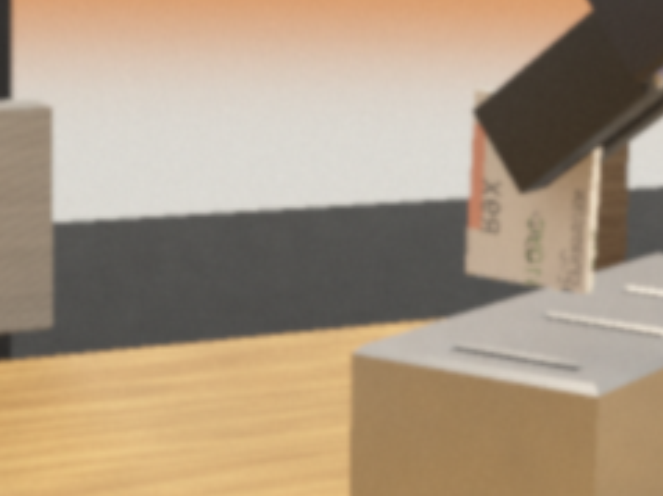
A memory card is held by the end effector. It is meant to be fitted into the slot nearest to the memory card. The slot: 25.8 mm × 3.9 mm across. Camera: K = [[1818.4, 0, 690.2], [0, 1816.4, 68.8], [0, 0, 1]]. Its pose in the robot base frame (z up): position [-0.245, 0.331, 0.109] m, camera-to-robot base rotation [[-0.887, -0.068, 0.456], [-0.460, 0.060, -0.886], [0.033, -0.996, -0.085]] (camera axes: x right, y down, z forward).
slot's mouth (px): (514, 356)
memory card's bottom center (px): (528, 282)
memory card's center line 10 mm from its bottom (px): (531, 224)
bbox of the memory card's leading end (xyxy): [465, 271, 592, 294]
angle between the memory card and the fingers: 51°
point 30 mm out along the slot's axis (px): (519, 178)
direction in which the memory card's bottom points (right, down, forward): [-0.06, 0.99, 0.10]
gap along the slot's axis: 11.5 mm
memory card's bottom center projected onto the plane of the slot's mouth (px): (526, 349)
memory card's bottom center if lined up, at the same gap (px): (516, 288)
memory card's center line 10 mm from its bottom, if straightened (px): (529, 224)
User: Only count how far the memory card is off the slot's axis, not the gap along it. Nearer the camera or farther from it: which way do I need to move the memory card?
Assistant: Nearer the camera.
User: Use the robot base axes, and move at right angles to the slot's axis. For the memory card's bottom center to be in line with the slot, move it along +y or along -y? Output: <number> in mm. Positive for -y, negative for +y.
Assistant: -5.0
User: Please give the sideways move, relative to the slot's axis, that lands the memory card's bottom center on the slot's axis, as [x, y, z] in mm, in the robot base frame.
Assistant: [-0.9, 5.0, 0.0]
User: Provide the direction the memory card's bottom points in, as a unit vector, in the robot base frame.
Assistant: [0.03, 0.00, -1.00]
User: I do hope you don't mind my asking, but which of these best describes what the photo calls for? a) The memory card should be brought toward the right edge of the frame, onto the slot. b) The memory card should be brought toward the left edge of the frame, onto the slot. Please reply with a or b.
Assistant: b
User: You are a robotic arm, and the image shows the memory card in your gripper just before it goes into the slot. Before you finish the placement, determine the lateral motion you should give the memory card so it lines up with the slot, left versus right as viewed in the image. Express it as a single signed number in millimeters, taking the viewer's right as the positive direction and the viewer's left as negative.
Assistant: -1.9 mm
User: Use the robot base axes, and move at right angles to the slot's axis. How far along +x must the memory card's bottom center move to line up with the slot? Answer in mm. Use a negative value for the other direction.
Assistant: -0.9
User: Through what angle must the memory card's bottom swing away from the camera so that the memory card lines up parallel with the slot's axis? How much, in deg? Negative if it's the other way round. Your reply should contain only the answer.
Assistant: -1
